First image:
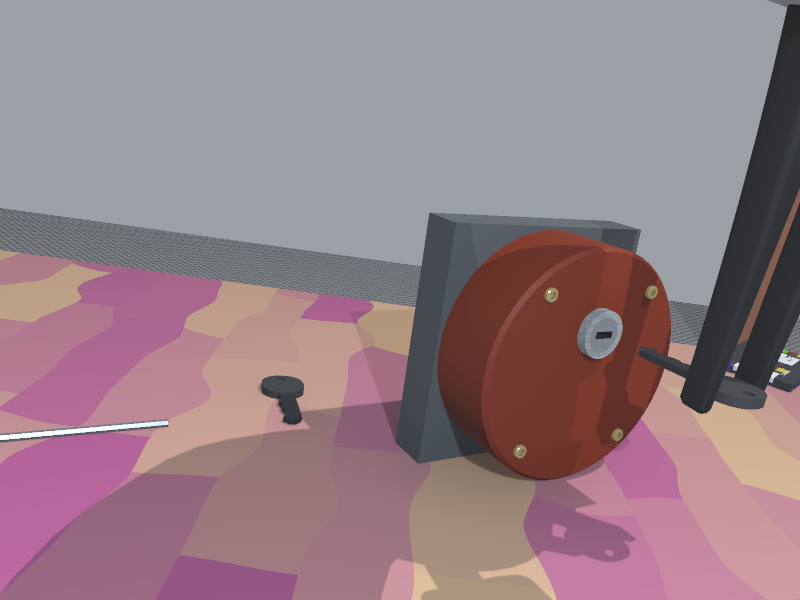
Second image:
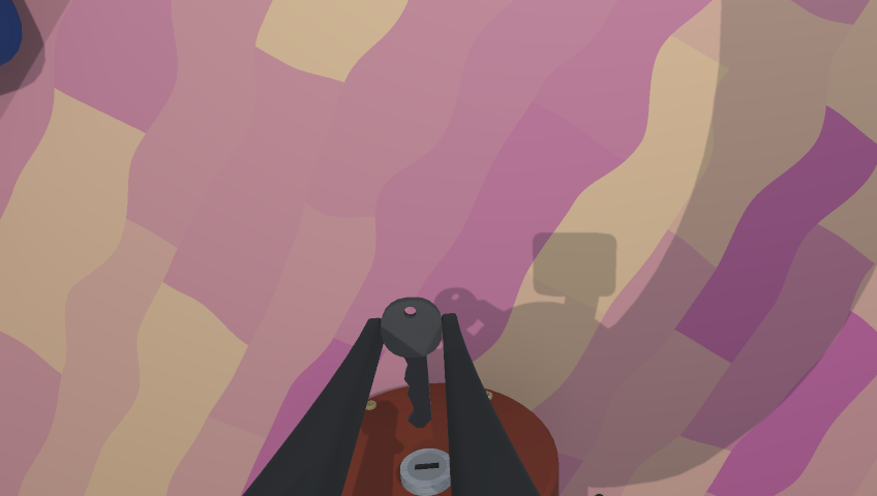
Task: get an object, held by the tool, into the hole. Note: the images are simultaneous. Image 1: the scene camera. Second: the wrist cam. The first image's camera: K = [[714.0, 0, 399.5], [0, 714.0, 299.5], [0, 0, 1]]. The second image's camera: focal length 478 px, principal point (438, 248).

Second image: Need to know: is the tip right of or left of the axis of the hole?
left

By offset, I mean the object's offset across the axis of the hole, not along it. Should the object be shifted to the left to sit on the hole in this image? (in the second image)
No

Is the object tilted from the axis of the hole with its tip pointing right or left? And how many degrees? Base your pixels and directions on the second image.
0°

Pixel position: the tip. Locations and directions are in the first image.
(641, 349)

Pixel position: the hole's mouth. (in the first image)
(603, 335)

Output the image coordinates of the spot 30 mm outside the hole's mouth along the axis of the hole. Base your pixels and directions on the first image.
(667, 364)

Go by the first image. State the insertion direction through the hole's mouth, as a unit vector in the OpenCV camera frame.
[-0.50, -0.30, 0.82]

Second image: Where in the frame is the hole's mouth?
(426, 466)

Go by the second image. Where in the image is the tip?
(420, 425)

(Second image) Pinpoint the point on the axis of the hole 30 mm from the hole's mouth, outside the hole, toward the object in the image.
(420, 391)

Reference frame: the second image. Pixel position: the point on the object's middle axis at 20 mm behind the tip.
(415, 373)

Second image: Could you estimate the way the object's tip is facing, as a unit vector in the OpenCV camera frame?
[0.07, 0.97, 0.25]

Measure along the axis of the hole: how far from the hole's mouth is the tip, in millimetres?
17.2 mm

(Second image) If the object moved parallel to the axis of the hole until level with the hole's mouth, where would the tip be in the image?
(424, 467)

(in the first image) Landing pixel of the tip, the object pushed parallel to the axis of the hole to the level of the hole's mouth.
(606, 333)
